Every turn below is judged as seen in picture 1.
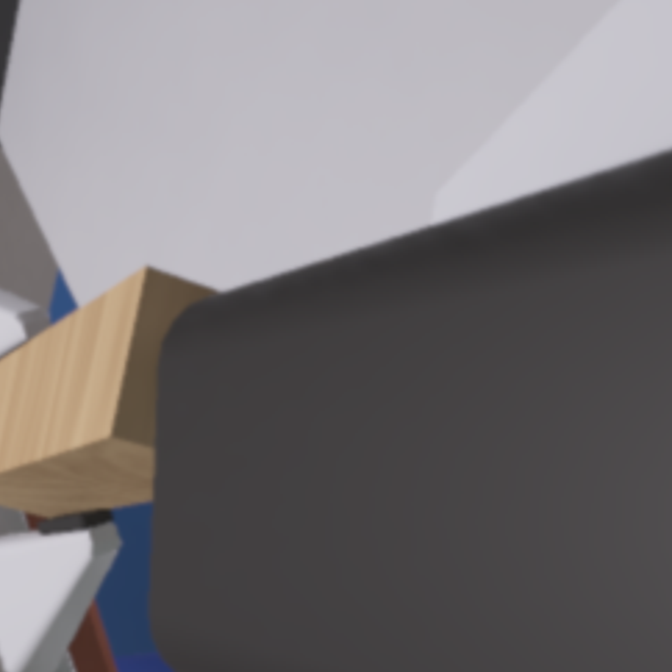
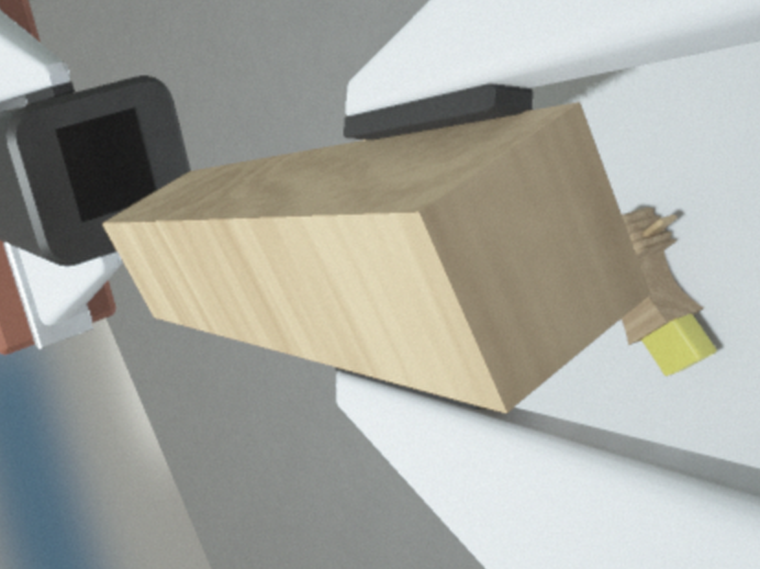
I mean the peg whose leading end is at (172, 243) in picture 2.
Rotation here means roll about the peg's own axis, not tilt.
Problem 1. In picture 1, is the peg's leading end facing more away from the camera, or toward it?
Toward
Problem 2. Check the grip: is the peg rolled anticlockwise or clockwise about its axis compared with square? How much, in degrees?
31 degrees clockwise
